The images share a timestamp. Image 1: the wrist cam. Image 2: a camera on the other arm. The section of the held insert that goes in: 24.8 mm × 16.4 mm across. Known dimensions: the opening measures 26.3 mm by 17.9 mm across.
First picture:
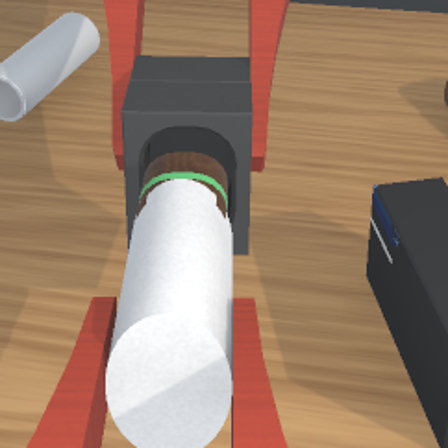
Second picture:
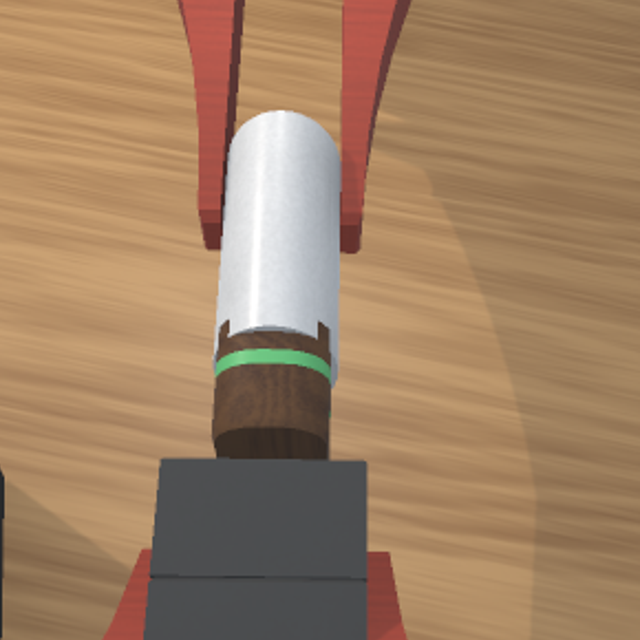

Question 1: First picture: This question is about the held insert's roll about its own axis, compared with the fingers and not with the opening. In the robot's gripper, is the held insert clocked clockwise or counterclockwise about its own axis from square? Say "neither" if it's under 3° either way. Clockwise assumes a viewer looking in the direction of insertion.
neither
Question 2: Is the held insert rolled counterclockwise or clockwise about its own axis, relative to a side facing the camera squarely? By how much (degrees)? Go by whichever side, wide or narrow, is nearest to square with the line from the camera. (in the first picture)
counterclockwise, 5.0°
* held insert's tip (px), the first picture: (186, 203)
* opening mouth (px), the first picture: (187, 187)
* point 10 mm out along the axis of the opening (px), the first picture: (185, 213)
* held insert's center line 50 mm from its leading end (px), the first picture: (169, 381)
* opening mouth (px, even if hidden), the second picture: (270, 503)
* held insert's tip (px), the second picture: (272, 459)
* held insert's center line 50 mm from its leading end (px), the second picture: (284, 176)
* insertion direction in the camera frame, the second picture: [-0.01, 0.90, -0.44]
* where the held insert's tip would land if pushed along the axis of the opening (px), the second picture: (270, 503)
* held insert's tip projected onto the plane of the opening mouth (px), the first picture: (187, 187)
